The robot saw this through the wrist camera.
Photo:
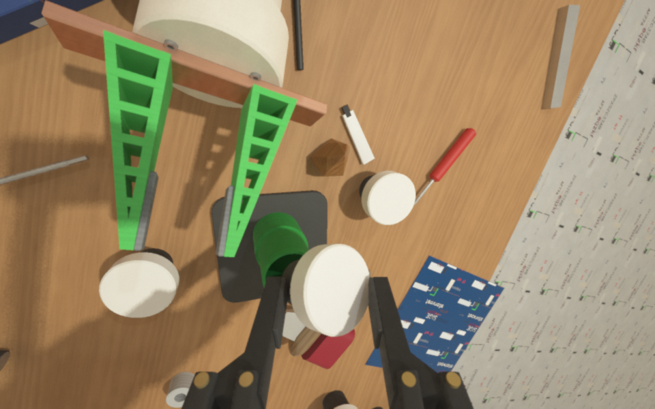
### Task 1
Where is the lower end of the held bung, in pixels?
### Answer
(300, 282)

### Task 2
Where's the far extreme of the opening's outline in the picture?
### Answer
(298, 296)

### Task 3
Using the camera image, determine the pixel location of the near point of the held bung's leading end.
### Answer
(290, 263)

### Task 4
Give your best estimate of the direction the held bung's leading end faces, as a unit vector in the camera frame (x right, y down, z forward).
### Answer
[-0.63, 0.14, 0.77]

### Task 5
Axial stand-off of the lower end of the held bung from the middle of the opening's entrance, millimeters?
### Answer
9 mm

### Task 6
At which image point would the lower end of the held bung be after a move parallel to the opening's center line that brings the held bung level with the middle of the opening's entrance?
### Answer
(297, 274)

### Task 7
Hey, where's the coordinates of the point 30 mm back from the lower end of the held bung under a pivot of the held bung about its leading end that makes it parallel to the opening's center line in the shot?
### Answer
(314, 319)

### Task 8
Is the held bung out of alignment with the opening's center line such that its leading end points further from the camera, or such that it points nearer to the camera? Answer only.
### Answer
Further

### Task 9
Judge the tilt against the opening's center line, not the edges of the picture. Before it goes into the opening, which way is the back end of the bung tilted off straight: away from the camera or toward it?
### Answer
The back end is tilted 17° toward the camera.

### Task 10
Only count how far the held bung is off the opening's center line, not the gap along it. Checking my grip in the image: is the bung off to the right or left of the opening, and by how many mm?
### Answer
Right, 4 mm

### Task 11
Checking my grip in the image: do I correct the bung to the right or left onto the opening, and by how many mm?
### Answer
Left, 4 mm

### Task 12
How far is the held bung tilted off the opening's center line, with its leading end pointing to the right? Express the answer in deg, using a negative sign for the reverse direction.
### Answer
-28

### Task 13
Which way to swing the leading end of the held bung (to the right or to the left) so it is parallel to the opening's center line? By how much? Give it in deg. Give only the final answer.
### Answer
Right, 28 degrees
